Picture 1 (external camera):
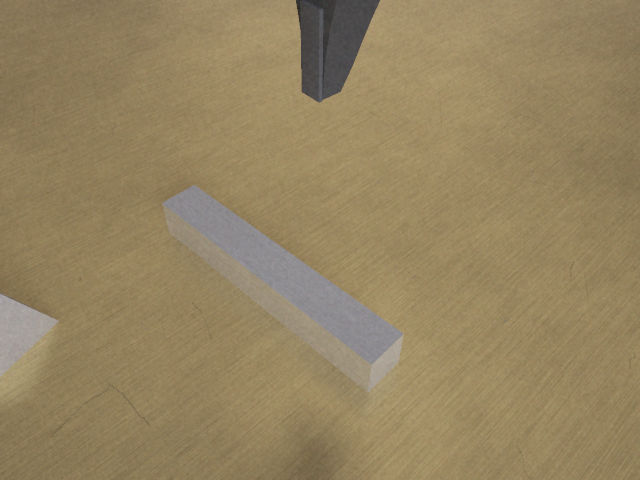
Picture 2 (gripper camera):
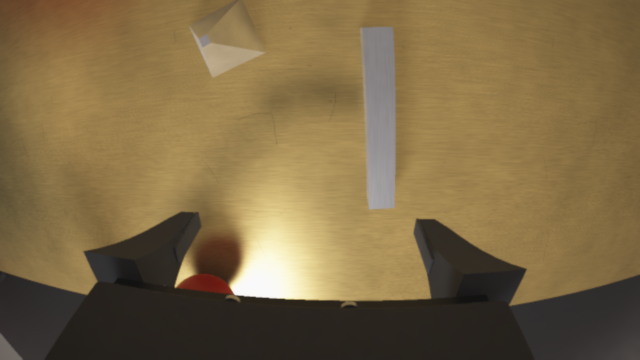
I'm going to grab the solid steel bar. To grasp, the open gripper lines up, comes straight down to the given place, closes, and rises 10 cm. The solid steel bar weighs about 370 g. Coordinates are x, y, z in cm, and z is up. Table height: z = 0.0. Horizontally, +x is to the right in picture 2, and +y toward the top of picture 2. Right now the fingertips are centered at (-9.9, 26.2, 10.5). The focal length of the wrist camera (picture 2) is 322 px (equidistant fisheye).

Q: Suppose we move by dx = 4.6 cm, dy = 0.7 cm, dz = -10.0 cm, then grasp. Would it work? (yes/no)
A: yes

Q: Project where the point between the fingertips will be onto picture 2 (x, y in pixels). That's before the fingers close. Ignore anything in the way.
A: (378, 137)

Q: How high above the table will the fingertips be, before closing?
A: 0.4 cm
